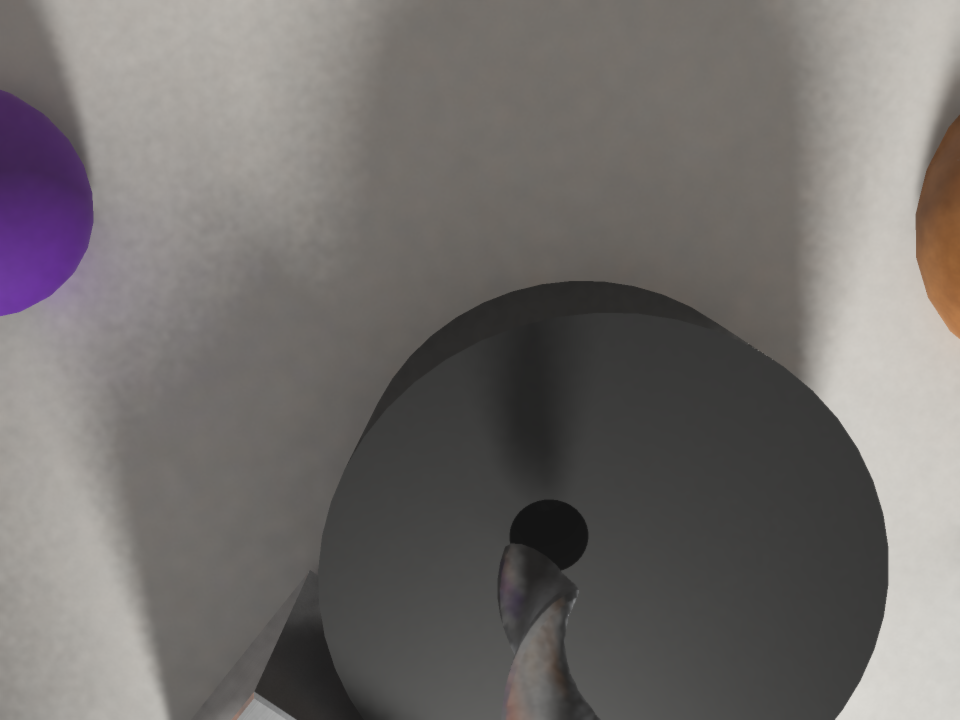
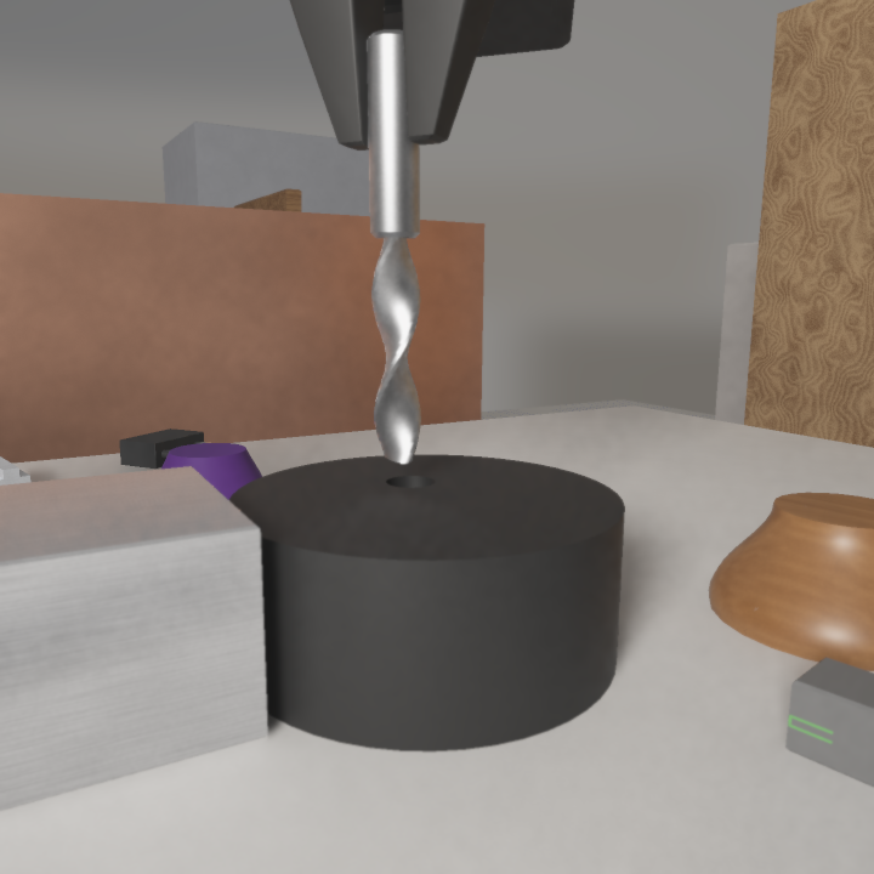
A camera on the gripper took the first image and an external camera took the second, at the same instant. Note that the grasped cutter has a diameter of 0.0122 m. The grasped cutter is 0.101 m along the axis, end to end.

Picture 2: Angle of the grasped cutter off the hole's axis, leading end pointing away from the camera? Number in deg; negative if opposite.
2.0

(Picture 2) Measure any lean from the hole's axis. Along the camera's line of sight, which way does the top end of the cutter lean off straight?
Toward the camera

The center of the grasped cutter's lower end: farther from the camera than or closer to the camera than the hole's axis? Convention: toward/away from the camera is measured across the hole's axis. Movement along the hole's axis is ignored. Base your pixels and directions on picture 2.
closer

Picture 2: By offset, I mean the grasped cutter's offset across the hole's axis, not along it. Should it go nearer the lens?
No

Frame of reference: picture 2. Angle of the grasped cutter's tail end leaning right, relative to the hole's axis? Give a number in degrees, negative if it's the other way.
-0.5

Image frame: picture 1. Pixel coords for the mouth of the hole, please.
[548, 536]

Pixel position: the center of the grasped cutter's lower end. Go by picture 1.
[535, 568]

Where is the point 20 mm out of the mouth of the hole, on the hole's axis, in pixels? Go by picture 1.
[558, 597]

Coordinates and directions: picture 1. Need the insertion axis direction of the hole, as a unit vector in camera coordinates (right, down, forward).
[0.01, -0.22, 0.98]

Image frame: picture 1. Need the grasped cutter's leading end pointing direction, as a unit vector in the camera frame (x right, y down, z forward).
[0.01, -0.25, 0.97]

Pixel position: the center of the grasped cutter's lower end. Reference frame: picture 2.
[397, 458]

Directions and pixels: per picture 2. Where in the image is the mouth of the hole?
[410, 481]

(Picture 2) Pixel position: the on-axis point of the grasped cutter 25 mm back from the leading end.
[396, 362]

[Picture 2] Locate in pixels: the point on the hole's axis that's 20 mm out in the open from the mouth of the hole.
[410, 406]

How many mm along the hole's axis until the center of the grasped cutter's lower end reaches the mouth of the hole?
6.6 mm

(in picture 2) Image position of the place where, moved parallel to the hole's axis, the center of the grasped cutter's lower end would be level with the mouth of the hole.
[398, 482]

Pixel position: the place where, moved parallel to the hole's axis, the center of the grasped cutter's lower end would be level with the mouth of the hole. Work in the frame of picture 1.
[533, 549]
